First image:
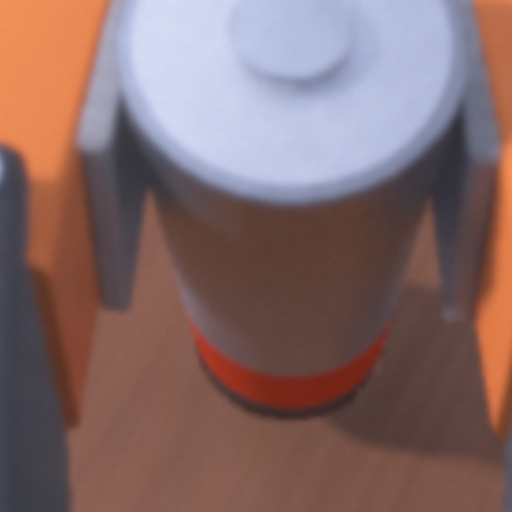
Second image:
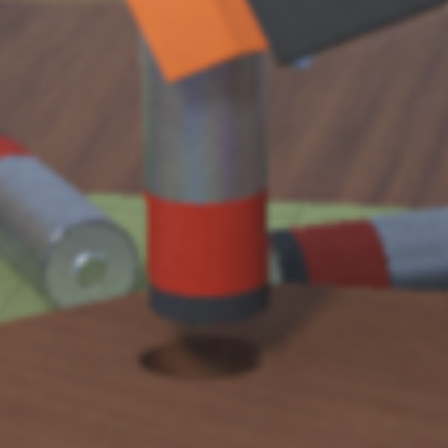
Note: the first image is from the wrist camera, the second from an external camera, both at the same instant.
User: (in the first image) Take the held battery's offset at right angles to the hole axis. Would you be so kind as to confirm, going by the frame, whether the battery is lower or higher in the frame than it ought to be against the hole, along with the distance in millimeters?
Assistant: Lower, 1.4 mm
